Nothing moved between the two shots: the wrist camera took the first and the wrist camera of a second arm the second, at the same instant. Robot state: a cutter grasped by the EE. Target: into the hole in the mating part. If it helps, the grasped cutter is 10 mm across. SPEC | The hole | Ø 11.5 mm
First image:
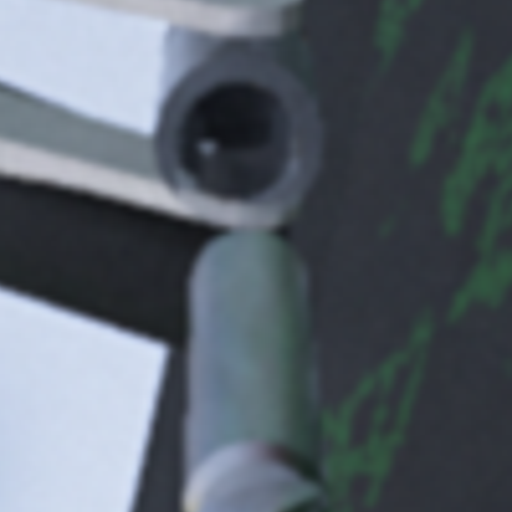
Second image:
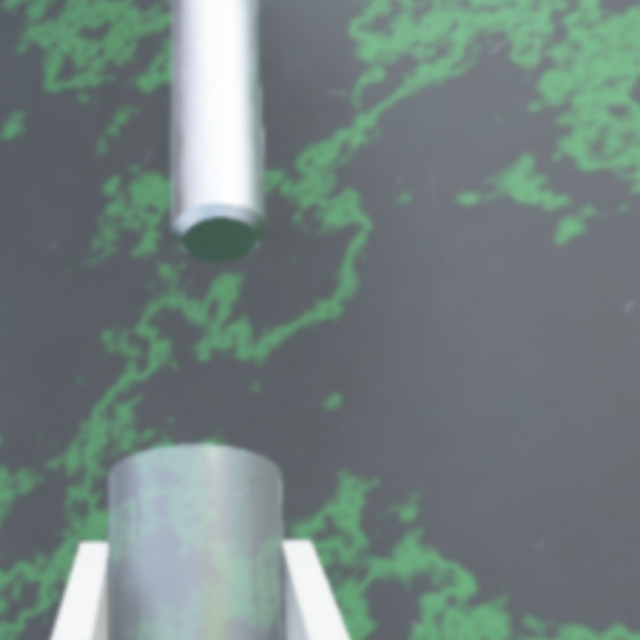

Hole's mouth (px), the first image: (238, 143)
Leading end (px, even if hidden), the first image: (249, 281)
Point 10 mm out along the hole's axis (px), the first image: (239, 179)
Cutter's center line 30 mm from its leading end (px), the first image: (255, 445)
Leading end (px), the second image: (219, 240)
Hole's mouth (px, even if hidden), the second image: (195, 478)
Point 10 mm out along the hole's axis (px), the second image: (194, 385)
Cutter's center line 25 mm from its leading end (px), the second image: (215, 48)
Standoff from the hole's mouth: 27.3 mm
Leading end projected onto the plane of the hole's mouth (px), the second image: (223, 481)
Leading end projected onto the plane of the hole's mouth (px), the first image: (245, 172)

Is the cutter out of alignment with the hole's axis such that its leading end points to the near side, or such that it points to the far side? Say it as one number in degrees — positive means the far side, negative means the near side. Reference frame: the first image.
0

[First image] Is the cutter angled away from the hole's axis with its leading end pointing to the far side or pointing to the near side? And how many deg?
0°

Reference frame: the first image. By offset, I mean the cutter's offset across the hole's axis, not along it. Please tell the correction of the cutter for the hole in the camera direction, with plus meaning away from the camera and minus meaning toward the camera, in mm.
-2.9 mm

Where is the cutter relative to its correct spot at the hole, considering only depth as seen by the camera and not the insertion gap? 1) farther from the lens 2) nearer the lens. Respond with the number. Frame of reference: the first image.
1

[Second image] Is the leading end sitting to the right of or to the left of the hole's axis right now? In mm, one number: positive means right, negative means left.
2.9

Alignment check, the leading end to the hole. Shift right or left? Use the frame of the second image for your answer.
Left
